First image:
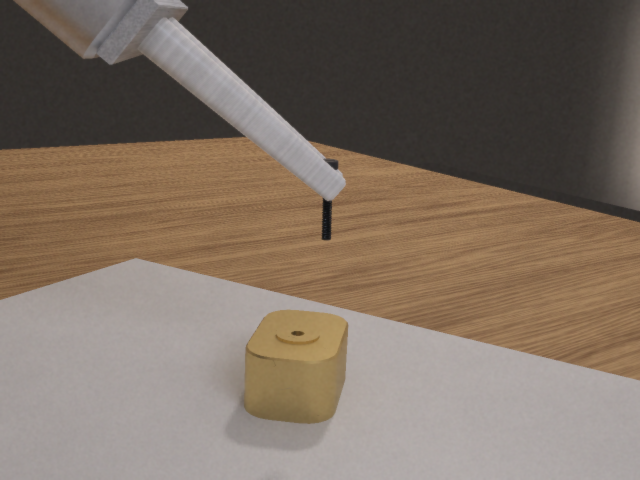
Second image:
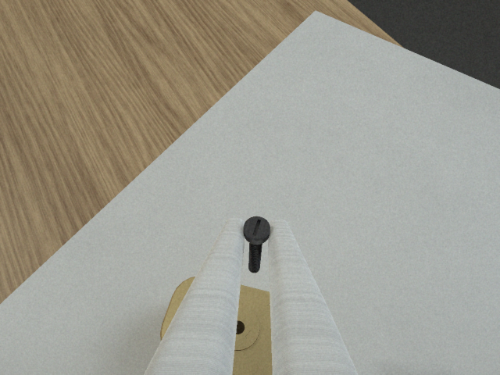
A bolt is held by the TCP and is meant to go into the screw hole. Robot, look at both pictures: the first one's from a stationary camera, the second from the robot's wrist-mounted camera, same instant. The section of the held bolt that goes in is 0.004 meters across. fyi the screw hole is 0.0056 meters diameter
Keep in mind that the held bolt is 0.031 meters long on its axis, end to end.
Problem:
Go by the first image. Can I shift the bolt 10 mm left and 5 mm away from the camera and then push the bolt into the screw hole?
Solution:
Yes. It's already straight, so go ahead.
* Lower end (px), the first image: (326, 239)
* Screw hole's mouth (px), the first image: (297, 333)
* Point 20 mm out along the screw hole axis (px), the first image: (299, 286)
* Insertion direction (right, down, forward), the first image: [-0.05, 0.97, 0.26]
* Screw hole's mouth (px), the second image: (238, 327)
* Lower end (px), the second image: (254, 267)
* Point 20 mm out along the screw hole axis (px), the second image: (236, 313)
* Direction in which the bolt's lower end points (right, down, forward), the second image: [-0.01, 0.52, 0.85]
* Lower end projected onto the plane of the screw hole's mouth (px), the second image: (253, 305)
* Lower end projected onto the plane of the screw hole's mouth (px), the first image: (321, 339)
